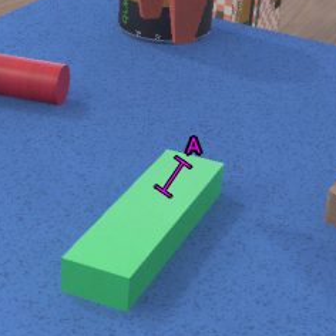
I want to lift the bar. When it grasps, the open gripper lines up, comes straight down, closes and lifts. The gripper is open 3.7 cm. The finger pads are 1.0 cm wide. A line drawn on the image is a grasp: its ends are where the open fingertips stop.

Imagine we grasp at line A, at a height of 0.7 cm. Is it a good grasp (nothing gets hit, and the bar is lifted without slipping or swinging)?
No
